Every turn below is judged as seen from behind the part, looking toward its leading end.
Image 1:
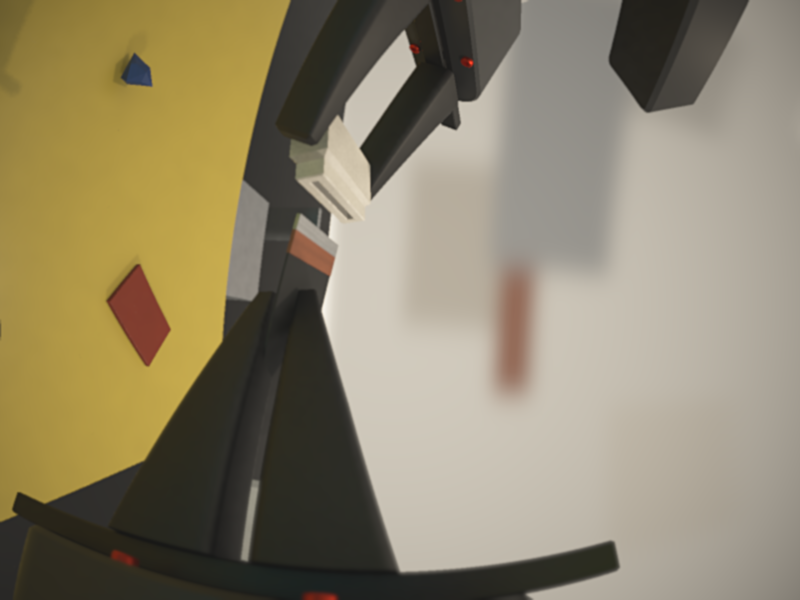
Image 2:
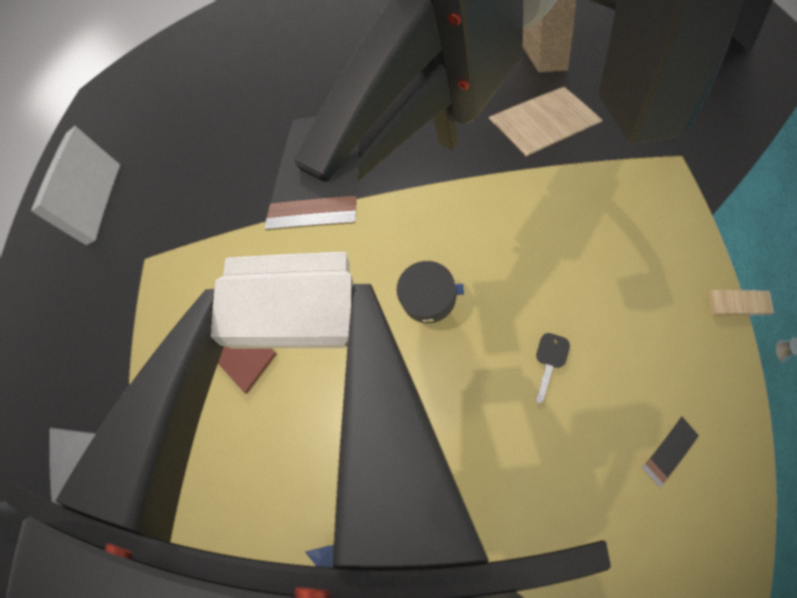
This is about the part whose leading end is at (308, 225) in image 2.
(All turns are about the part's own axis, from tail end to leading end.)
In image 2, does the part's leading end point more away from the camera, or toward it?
toward
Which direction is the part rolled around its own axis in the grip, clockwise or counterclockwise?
counterclockwise
